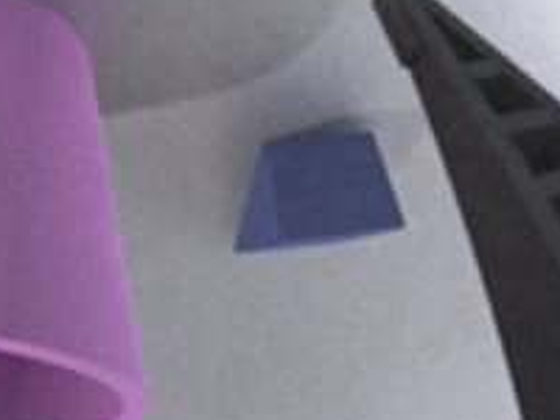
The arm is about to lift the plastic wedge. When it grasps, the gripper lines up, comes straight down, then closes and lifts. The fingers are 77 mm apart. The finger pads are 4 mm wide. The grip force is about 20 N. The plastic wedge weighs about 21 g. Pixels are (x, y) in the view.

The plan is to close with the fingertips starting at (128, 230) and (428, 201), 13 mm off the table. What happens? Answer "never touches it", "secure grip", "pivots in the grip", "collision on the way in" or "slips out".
secure grip
